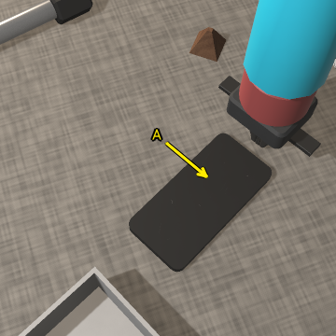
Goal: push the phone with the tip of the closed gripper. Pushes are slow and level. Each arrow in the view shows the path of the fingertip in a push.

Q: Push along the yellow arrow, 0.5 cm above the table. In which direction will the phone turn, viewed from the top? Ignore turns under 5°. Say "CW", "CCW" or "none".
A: CW
